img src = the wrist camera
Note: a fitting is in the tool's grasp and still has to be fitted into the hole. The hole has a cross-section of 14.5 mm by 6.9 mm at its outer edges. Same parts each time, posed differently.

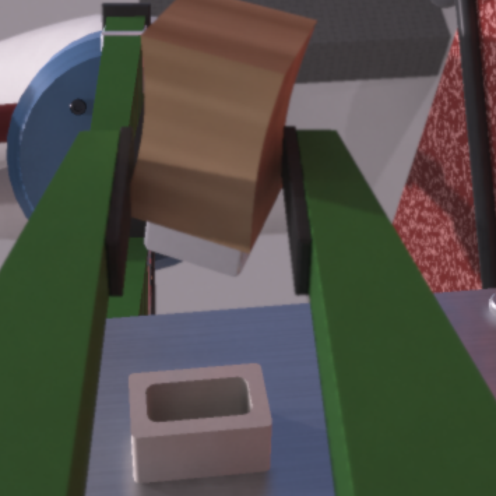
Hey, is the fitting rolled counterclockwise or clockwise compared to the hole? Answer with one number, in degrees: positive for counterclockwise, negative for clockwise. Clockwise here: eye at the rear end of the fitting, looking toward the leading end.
-25

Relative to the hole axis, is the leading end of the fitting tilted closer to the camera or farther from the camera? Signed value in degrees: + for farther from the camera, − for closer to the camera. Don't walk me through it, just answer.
-1

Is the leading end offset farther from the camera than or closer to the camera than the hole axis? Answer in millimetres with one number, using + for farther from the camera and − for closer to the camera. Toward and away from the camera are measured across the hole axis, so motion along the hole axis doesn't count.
0.0

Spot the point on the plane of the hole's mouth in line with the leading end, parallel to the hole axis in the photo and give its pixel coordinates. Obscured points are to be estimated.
(198, 399)

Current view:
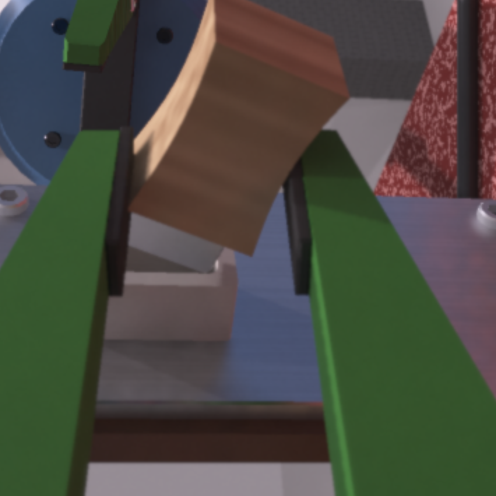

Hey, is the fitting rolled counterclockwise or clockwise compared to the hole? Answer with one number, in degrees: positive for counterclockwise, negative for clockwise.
-4

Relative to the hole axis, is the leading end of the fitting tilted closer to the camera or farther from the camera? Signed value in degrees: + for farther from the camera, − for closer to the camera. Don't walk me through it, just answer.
-2

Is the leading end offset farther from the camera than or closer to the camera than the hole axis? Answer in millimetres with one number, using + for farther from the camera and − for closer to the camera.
-1.8

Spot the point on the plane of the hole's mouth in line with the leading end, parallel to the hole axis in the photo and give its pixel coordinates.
(161, 264)
